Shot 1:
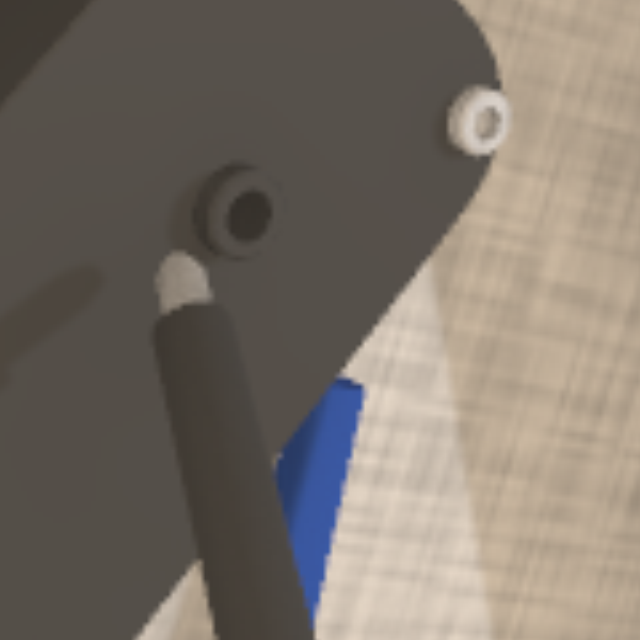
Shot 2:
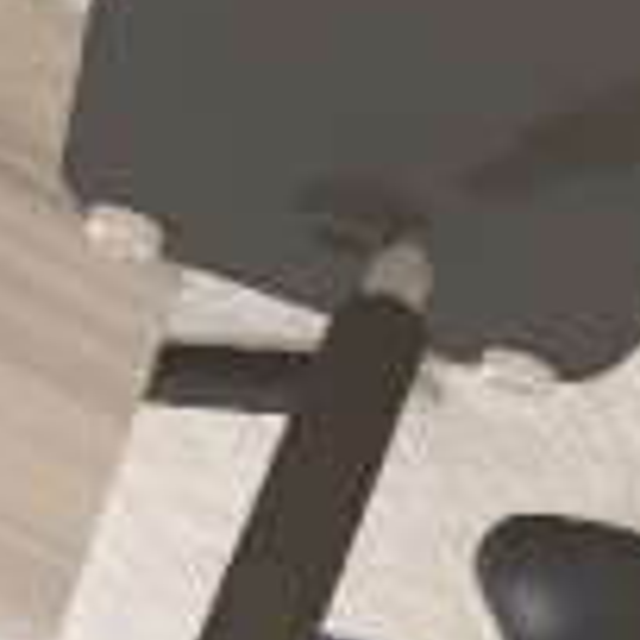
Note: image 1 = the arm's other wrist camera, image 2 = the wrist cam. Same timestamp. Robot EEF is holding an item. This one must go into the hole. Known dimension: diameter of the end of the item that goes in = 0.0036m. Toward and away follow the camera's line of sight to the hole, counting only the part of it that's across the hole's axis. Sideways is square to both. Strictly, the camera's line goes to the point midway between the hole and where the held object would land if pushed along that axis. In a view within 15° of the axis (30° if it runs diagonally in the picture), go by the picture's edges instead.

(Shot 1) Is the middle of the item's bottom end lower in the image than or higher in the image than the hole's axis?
Lower
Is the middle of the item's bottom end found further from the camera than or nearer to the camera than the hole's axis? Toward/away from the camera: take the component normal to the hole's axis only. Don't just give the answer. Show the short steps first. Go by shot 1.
Shot 1: tip at (177, 263), hole at (249, 216)
Shot 2: tip at (408, 257), hole at (341, 241)
Let g be the gap along the axis, d the offset away from shot 1's camera, and s the offset downward in shot 1
s ≈ 5.5 mm
In shot 1 it looks -3.3 mm out along the axis: 0.62 g + 0.78 d - 0.02 s = -3.3
In shot 2 it looks -0.4 mm out along the axis: 0.95 g + 0.06 d - 0.3 s = -0.4
Solving: g = 1.7 mm, d = -5.4 mm
=> Nearer
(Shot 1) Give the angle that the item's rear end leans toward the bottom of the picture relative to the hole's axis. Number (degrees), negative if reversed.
32
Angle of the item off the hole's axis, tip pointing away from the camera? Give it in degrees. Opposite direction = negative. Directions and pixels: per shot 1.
5
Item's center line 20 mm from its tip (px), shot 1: (225, 470)
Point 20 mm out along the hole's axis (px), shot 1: (409, 295)
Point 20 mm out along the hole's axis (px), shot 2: (239, 537)
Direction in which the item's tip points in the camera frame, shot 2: [0.31, -0.76, 0.57]
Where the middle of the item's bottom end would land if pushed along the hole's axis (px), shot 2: (416, 232)
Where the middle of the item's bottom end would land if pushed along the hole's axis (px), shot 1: (165, 257)
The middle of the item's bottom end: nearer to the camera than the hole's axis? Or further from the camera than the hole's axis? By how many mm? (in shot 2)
Nearer, 6.4 mm
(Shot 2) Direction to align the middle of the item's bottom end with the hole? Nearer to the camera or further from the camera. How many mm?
Further, 6.4 mm
